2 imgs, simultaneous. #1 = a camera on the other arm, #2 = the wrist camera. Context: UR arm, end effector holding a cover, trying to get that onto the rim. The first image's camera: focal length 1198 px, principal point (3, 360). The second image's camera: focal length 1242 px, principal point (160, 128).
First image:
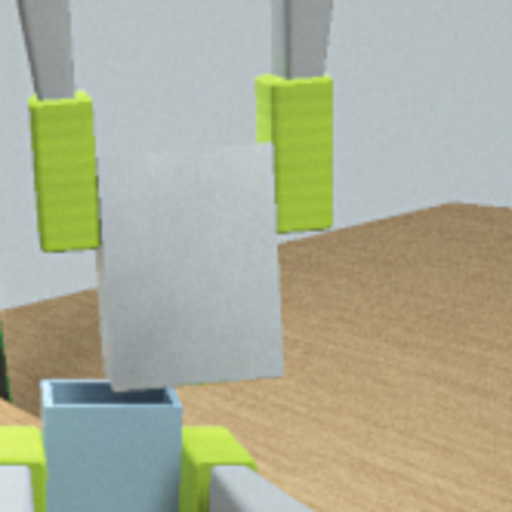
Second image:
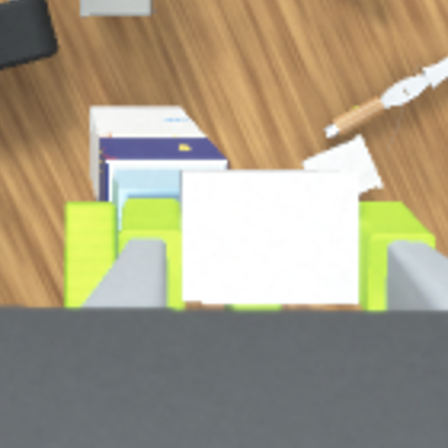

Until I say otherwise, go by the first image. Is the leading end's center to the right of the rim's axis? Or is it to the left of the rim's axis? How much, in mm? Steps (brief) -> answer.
Leading end at (189, 376), rim at (109, 393)
Gap along the axis ≈ 2.3 mm
Pushed straight on, it lands at (188, 391)
Its miss has a component of 78.8 px to the right
Scale that way ≈ 6.97 px/mm
Offset = 78.8 / 6.97 = 11.3 mm
=> 11.3 mm right
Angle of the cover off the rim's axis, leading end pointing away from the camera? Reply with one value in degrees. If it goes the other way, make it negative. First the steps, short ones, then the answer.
If it were straight, the cover would be seen about 73° from end-on
It's seen about 81° from end-on
Its back end leans 81 - 73 = 8° further from the camera, so its leading end points nearer to the camera
=> -8
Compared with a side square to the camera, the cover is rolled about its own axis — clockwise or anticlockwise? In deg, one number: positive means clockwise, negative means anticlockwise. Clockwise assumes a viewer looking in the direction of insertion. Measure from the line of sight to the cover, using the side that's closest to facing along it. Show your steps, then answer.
Across its leading end, its midline runs from (108, 382) to (270, 369)
Square to the camera, that would run from (108, 380) to (272, 371)
So it's rolled about 8° anticlockwise
=> -8
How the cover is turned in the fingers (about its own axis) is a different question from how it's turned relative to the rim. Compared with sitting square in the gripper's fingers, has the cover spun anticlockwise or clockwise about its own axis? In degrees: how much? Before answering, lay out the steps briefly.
Across its leading end, its midline runs from (108, 382) to (270, 369)
Square in the fingers, that would run from (108, 382) to (270, 369)
So it's rolled about 0°
=> 0°
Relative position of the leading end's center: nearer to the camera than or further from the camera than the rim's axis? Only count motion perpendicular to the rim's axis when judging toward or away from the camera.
further
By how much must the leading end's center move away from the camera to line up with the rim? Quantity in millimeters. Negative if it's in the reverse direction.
-2.7
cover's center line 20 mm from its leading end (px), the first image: (180, 237)
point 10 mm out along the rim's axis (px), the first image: (111, 326)
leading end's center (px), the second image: (252, 223)
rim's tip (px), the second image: (178, 228)
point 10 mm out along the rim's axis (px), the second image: (184, 241)
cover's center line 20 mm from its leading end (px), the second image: (262, 231)
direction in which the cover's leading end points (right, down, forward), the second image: [0.00, 0.02, 1.00]
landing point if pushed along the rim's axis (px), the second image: (249, 220)
